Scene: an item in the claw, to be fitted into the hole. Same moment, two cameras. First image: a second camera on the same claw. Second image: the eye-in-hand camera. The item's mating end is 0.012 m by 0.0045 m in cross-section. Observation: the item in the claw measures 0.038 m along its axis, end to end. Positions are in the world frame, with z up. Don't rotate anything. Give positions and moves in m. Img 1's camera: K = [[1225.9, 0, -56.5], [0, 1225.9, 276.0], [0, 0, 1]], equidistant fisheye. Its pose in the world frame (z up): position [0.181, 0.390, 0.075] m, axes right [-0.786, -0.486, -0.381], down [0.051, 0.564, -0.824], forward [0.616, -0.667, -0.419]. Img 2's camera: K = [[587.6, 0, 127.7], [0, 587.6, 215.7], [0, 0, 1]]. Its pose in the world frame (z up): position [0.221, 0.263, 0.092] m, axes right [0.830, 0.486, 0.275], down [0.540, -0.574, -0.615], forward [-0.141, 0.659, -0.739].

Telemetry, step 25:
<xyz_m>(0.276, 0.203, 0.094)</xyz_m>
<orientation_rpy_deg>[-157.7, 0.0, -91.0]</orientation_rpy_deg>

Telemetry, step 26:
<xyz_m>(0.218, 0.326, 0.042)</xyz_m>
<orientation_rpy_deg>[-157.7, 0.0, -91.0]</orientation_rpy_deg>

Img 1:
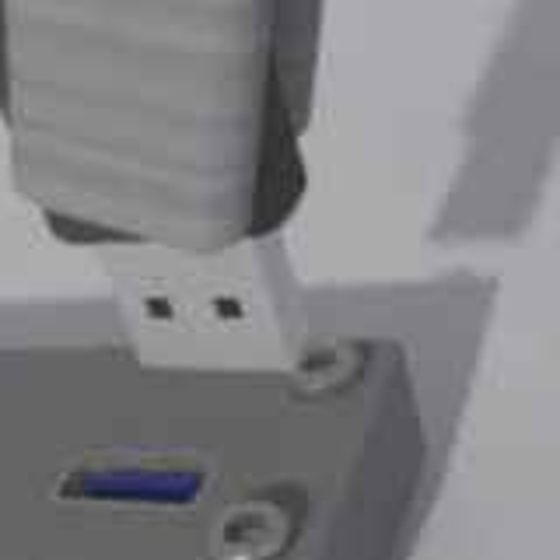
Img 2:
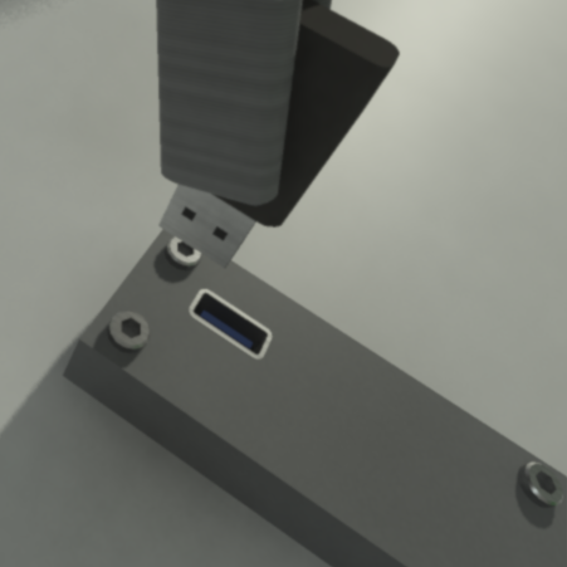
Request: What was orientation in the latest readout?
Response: [-157.7, 0.0, -91.0]

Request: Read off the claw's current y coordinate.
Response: 0.326 m

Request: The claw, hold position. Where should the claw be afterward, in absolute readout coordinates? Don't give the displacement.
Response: (0.218, 0.326, 0.042)
